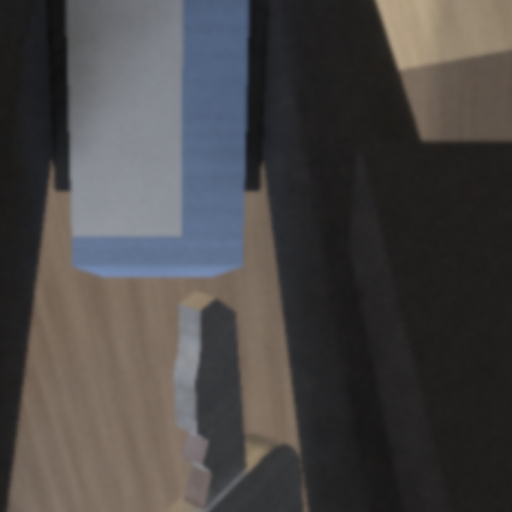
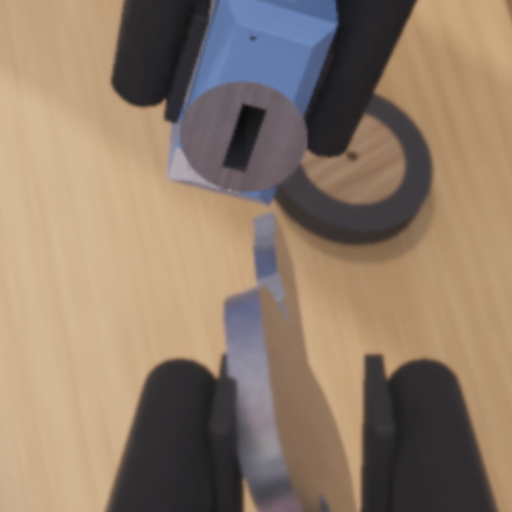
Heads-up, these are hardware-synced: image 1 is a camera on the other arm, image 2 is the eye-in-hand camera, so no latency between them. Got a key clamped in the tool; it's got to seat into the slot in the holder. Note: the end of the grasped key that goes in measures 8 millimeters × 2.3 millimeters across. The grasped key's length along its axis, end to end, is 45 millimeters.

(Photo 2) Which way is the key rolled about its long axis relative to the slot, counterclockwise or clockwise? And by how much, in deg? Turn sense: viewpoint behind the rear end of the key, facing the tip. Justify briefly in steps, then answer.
Across its tip, its midline runs from (257, 226) to (277, 219)
Matched to the slot, that would run from (256, 220) to (277, 225)
So it's rolled about 38° counterclockwise
Answer: Counterclockwise, 38°
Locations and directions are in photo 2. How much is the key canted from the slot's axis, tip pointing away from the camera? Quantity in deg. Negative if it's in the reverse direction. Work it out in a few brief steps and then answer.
Tip at (267, 223)
30 mm back along its center line: (296, 435)
If it were straight, that would be at (271, 430)
The difference has a component of 5.8 px away from the camera
At about 7.78 px/mm, that's 5.8 / 7.78 = 0.7 mm
Its rear end leans asin(0.7 / 30) = 1° that way, so its tip points toward the camera
Answer: -1
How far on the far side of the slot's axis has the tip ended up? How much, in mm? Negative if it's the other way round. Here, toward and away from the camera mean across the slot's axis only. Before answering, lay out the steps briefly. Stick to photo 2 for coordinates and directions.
Photo 2: tip at (267, 223), slot at (243, 138)
Photo 1: tip at (197, 300), slot at (161, 197)
Let g be the gap along the axis, d the offset away from photo 2's camera, and s the offset to the right in photo 2
s ≈ 2.4 mm
In photo 2 it looks 8.5 mm out along the axis: 0.54 g + 0.84 d - 0.01 s = 8.5
In photo 1 it looks 9.0 mm out along the axis: 0.89 g - 0.44 d + 0.13 s = 9.0
Solving: g = 11.2 mm, d = 2.9 mm
Answer: 2.9
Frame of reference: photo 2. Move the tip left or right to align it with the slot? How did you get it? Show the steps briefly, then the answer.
Tip at (267, 223), slot at (243, 138)
Gap along the axis ≈ 11.3 mm
Pushed straight in, it lands at (266, 161)
Its miss has a component of 21.9 px right
Scale that way ≈ 9.05 px/mm
Offset = 21.9 / 9.05 = 2.4 mm
Answer: Left
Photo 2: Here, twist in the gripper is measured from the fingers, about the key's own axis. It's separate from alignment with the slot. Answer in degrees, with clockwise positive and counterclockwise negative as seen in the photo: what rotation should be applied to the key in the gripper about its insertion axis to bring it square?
+20°
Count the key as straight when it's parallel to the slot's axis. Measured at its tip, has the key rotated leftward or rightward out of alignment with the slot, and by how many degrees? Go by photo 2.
Leftward, 4°
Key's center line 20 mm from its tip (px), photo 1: (212, 487)
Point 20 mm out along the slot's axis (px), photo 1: (161, 398)
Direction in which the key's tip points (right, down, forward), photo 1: [-0.08, -0.95, -0.31]
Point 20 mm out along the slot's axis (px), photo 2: (243, 252)
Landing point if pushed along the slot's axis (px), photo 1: (198, 185)
